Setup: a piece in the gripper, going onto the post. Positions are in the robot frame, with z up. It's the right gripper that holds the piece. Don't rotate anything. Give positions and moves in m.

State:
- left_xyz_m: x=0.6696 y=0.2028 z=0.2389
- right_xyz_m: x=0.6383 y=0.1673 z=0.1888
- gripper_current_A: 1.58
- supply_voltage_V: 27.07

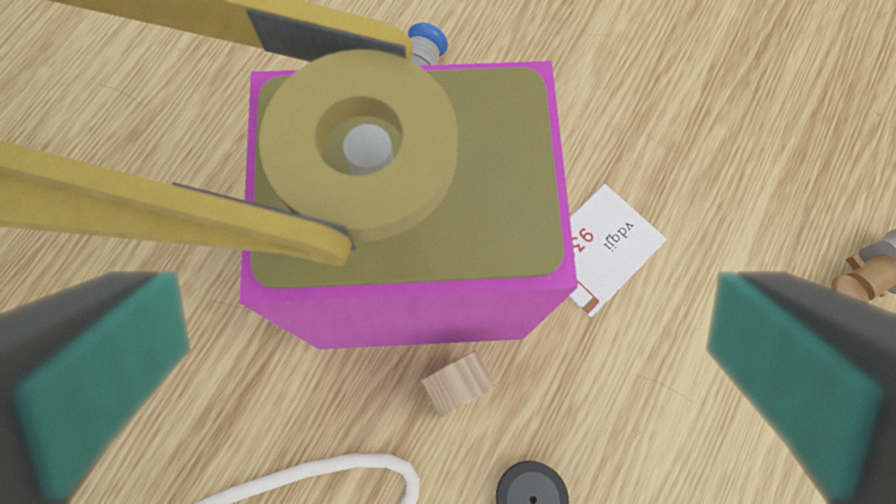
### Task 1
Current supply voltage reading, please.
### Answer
27.07 V

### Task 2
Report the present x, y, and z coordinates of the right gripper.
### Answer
x=0.6383 y=0.1673 z=0.1888
